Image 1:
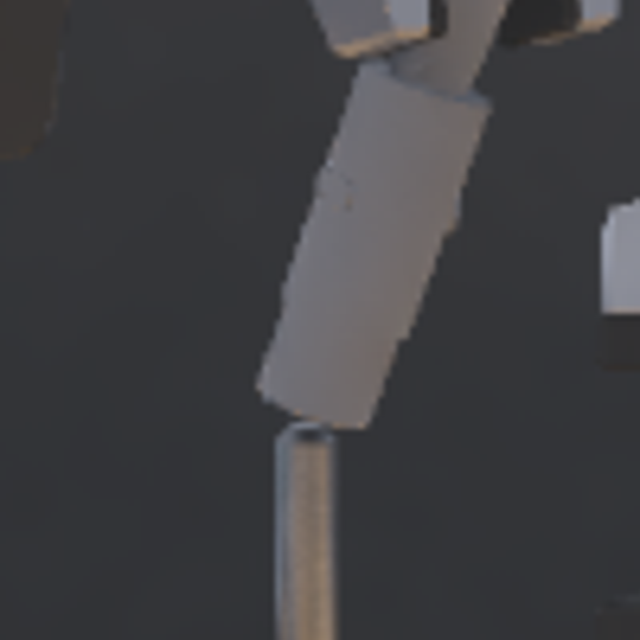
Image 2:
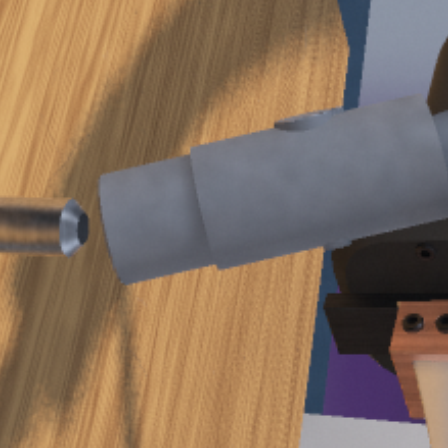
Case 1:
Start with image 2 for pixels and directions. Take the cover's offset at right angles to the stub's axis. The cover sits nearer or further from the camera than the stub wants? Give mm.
Further, 1.8 mm.
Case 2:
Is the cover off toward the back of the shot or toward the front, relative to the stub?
Toward the back
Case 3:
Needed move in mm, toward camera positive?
1.8 mm
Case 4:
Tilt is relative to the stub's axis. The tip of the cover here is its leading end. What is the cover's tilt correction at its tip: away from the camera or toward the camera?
The tip needs 12.0° away from the camera.
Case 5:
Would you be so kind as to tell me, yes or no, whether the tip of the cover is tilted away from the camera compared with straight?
No
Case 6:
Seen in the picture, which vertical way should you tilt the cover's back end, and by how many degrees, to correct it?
Down, 15.5°
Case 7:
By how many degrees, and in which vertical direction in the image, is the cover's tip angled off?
15.5° down
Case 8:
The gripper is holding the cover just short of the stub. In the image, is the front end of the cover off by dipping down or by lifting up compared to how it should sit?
down
